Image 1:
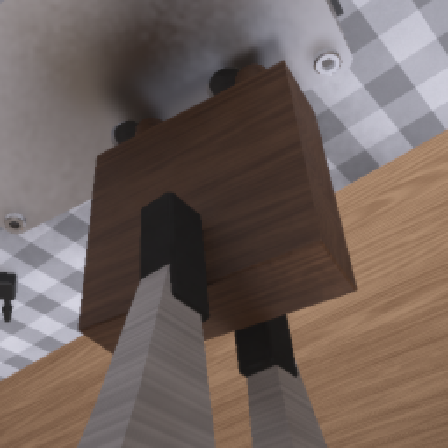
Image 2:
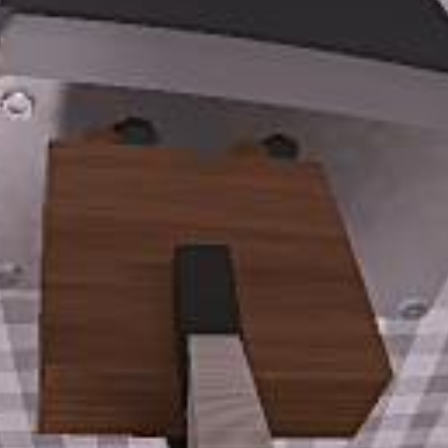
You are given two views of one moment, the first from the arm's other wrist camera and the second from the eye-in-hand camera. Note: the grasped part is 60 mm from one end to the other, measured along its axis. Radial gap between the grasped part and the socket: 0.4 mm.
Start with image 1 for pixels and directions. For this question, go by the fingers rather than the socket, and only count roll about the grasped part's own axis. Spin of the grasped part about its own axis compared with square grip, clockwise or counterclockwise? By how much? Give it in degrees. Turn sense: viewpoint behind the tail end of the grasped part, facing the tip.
clockwise, 8°

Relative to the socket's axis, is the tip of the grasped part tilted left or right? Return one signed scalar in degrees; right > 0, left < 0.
1

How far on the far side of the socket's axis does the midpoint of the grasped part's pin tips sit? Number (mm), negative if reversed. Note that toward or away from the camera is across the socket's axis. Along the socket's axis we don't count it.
-3.0

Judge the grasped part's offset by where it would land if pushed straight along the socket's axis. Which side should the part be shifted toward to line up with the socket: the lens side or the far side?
the far side

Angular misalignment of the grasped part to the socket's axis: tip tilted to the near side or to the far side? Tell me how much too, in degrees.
near side, 1°
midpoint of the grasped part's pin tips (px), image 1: (200, 104)
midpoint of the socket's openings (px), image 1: (178, 112)
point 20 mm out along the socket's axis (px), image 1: (181, 166)
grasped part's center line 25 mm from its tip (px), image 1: (204, 176)
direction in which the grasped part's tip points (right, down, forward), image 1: [-0.01, -0.77, 0.64]
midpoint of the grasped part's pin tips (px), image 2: (175, 148)
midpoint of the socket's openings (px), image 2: (207, 147)
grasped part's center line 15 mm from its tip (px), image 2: (183, 198)
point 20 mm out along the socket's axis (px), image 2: (217, 215)
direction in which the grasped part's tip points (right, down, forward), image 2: [-0.07, -0.75, 0.65]
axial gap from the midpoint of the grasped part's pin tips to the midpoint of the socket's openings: 1.5 mm
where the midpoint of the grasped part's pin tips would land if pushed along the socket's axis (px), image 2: (174, 144)
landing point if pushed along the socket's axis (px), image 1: (200, 100)
